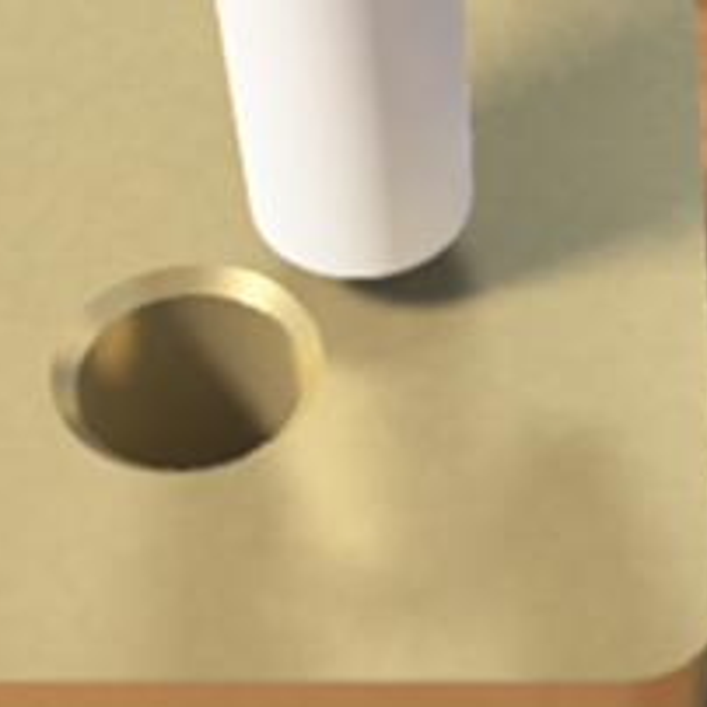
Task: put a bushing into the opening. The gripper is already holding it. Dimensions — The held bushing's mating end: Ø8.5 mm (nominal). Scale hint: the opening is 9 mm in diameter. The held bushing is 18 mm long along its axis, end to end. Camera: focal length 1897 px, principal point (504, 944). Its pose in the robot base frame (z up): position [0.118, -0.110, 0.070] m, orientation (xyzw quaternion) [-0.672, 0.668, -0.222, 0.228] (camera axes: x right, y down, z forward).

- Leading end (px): (362, 194)
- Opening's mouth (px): (186, 366)
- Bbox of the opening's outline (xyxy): [70, 280, 302, 457]
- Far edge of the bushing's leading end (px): (347, 118)
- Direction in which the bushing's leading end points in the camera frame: [0.01, 0.43, 0.90]
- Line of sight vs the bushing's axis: 48°
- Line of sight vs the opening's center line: 44°
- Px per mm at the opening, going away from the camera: 19.9
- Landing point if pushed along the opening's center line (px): (367, 245)
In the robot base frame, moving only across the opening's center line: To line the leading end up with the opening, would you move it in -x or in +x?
-x
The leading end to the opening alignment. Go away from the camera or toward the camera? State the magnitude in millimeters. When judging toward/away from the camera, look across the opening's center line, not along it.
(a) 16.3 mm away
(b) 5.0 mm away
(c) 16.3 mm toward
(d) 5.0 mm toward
d
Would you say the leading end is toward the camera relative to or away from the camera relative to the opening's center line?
Away
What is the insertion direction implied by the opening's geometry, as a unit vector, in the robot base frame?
[0.20, 0.00, -0.98]
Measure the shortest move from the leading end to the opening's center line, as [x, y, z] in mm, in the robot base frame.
[-6.1, 6.7, -1.2]
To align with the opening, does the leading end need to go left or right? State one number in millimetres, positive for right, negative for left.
-7.7
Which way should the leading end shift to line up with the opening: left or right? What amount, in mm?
7.7 mm left
